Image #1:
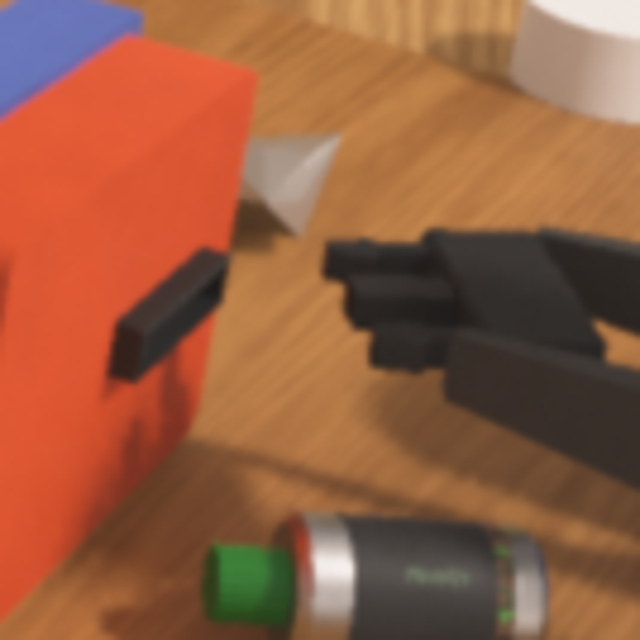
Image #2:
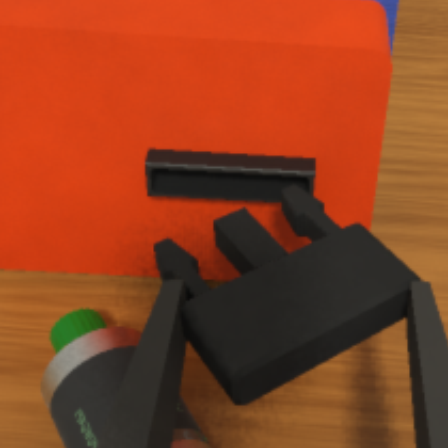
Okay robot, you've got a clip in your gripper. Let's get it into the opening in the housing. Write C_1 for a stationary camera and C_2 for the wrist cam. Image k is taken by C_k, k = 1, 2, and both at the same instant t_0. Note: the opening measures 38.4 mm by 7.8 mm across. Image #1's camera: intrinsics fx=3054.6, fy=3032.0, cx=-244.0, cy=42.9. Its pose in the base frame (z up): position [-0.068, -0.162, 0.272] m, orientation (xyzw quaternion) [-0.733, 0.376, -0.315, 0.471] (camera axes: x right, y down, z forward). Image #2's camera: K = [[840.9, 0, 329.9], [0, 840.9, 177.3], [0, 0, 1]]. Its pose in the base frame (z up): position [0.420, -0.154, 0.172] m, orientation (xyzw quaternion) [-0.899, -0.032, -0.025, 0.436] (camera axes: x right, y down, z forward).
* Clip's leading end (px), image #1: (348, 303)
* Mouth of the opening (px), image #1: (186, 318)
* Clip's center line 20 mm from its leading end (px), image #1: (460, 305)
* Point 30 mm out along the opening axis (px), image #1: (347, 370)
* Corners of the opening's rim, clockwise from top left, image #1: (148, 336), (228, 263), (221, 301), (141, 376)
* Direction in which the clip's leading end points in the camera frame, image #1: [-0.99, -0.03, -0.11]
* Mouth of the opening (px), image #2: (230, 185)
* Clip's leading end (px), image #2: (228, 225)
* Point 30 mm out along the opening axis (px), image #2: (217, 272)
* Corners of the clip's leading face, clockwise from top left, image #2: (152, 244), (295, 183), (296, 208), (157, 269)
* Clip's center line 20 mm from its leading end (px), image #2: (279, 281)
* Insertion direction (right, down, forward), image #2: [0.00, -0.62, 0.78]
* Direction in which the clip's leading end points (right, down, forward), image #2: [-0.57, -0.51, 0.64]
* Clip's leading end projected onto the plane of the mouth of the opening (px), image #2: (239, 148)
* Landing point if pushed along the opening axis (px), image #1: (200, 256)

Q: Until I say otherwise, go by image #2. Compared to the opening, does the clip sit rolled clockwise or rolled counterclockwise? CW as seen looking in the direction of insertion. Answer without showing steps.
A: Counterclockwise

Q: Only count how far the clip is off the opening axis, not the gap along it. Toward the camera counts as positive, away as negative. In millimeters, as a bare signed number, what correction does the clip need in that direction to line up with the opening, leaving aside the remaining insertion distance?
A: -12

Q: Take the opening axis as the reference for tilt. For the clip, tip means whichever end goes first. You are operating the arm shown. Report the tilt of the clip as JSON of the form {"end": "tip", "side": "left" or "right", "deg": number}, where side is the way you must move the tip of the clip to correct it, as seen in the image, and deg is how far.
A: {"end": "tip", "side": "right", "deg": 34}

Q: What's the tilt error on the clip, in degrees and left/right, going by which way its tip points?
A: 34° left

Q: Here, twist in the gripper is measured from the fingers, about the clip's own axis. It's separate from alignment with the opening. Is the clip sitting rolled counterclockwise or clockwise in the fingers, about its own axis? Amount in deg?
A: 0°

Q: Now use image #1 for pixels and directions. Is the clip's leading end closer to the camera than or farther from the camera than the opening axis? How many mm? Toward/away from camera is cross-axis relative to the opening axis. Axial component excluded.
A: 3 mm closer
